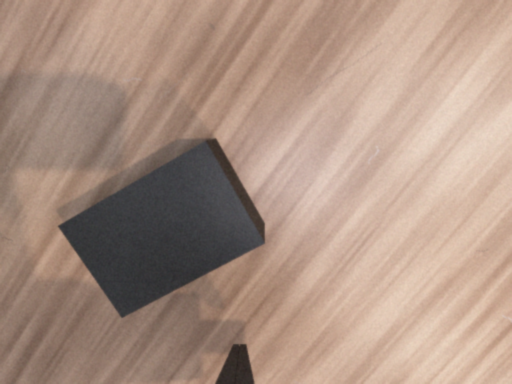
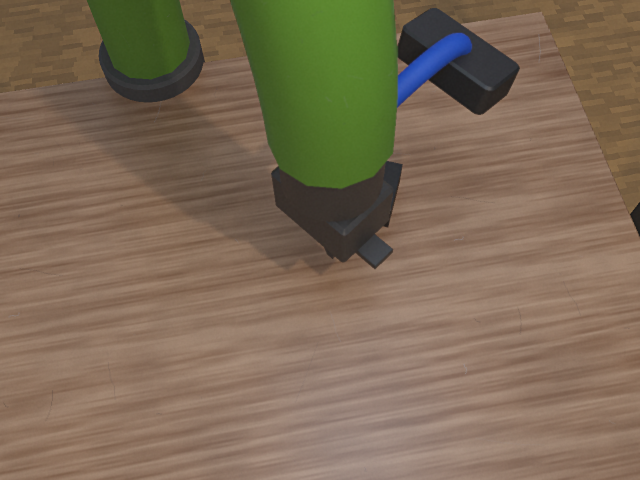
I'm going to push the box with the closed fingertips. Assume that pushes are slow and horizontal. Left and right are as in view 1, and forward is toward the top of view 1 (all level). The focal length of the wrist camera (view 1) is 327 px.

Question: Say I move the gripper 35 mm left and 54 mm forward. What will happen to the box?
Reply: It slides, and turns clockwise by about 30° (seen from above).

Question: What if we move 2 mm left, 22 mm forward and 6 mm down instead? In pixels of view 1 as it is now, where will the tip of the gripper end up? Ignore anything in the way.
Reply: (235, 294)
